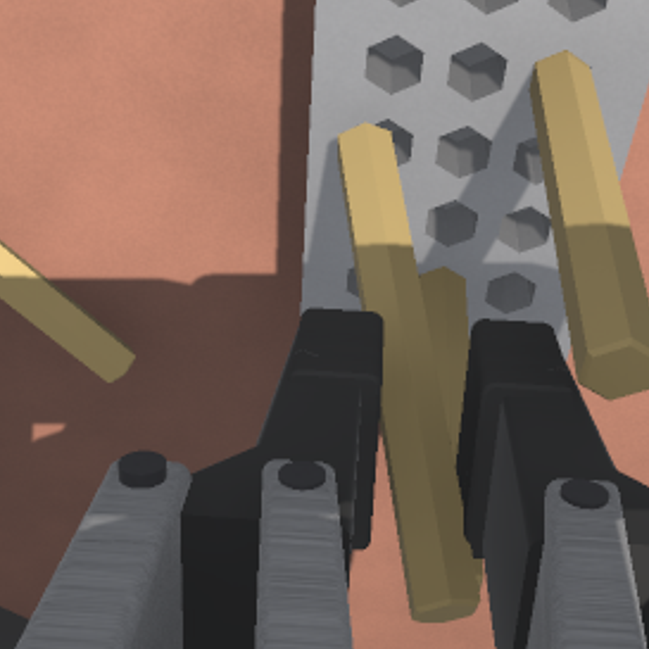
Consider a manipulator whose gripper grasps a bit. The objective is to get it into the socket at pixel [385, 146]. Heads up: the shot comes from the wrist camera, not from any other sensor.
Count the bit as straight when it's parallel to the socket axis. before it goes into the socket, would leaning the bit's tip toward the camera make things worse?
yes
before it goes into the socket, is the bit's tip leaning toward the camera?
yes
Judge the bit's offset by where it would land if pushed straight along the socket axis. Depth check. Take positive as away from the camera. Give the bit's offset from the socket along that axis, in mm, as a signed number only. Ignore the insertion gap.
-2.6
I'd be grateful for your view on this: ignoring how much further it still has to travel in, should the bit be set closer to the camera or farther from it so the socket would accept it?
farther
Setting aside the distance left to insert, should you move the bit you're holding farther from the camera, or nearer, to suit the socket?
Farther
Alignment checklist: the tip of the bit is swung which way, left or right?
left
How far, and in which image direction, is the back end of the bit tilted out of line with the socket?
10° to the right
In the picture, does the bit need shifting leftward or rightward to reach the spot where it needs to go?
It needs shifting rightward.
